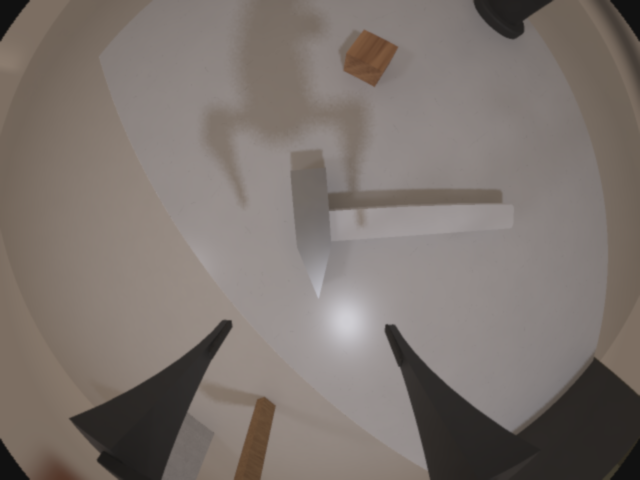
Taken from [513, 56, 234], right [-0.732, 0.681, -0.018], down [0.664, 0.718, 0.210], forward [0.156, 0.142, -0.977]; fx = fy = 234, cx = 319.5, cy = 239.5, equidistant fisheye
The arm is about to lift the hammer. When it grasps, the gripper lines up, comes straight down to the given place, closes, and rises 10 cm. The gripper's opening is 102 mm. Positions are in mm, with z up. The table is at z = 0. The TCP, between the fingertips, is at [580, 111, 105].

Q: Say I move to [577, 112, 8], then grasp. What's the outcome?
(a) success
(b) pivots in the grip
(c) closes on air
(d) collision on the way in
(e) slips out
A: b
